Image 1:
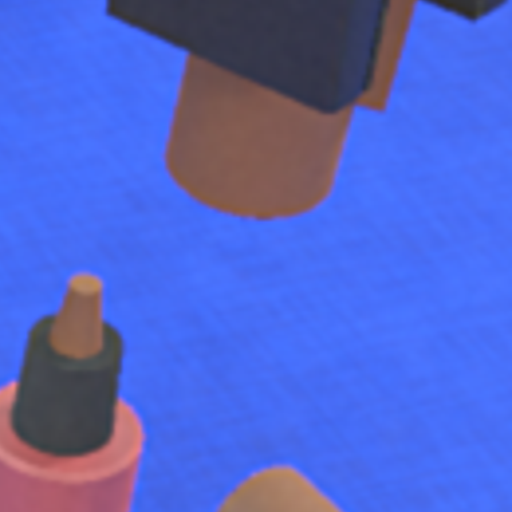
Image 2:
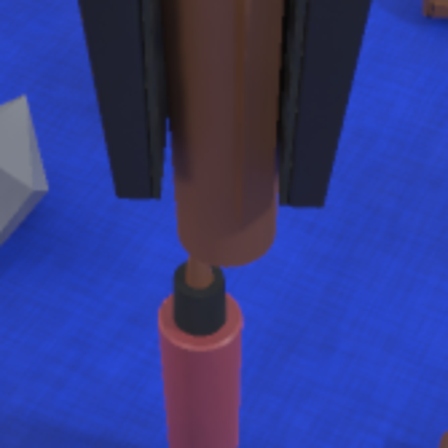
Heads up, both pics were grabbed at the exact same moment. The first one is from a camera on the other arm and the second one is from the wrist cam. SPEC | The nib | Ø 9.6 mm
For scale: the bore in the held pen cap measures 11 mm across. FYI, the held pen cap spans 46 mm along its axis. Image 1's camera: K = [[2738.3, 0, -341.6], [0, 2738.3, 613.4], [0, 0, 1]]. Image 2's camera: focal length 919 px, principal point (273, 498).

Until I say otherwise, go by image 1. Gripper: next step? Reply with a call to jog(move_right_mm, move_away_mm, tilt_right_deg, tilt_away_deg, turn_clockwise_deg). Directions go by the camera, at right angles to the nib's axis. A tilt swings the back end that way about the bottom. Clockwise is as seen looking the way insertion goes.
jog(-11.5, 1.3, -2, 2, 0)
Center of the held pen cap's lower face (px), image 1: (248, 169)
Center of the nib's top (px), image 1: (85, 283)
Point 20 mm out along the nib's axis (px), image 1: (119, 87)
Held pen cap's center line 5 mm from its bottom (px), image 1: (260, 119)
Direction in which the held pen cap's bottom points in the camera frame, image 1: [-0.05, 0.70, 0.72]
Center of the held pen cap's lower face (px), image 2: (226, 230)
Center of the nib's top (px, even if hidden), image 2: (198, 250)
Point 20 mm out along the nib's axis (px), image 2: (195, 149)
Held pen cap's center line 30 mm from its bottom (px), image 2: (225, 41)
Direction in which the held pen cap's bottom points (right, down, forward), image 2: [-0.04, 0.45, 0.89]
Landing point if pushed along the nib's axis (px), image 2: (226, 301)
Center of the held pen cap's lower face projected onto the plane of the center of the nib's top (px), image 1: (216, 314)
